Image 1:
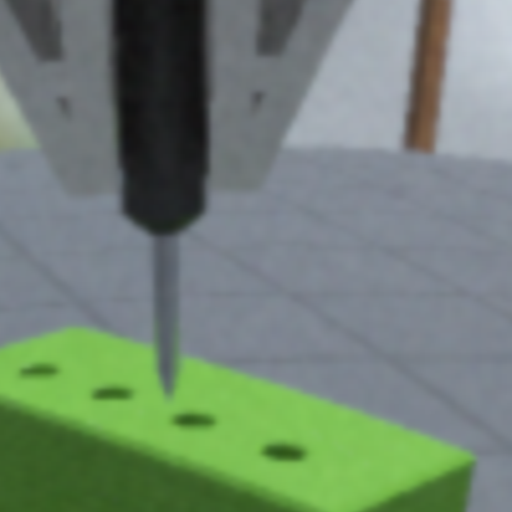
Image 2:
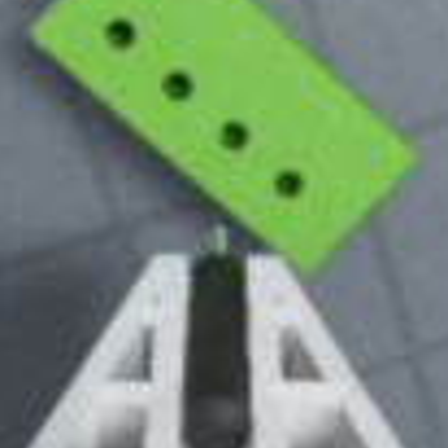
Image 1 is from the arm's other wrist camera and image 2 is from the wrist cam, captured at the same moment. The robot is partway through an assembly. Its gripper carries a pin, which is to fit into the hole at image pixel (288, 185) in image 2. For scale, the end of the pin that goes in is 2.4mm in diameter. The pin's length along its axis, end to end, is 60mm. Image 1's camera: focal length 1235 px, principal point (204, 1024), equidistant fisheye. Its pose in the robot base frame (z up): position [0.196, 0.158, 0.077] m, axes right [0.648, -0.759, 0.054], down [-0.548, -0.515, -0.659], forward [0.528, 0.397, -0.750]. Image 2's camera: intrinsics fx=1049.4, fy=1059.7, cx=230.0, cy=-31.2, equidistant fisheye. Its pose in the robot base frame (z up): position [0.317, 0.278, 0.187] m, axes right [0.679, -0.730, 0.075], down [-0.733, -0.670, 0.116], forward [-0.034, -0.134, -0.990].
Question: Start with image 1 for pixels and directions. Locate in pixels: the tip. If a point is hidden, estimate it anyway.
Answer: (169, 402)
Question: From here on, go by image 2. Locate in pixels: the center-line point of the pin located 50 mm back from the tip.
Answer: (216, 392)
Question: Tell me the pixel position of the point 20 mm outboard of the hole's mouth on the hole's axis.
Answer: (306, 230)
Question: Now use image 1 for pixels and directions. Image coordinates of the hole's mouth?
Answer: (282, 450)
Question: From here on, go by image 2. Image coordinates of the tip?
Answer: (217, 225)
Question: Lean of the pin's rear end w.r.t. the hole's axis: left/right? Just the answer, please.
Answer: left
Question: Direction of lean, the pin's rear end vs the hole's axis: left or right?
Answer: left
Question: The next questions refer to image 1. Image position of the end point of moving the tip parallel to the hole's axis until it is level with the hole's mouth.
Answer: (166, 461)
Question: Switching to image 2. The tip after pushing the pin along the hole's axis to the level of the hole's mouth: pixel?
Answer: (215, 211)
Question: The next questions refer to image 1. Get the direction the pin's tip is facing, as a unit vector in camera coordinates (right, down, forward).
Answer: [0.01, 0.65, 0.76]
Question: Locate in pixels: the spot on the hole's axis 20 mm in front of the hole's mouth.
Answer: (300, 263)
